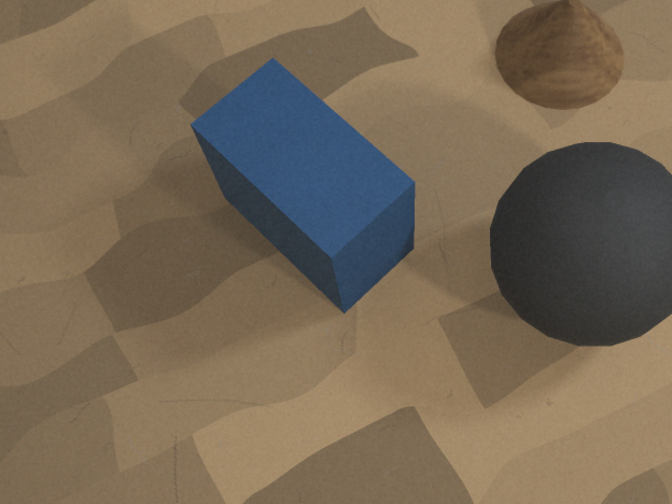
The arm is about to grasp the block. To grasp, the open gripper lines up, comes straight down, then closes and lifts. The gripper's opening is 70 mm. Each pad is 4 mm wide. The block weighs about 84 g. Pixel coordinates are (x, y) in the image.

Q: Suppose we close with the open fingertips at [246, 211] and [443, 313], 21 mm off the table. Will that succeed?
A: No.
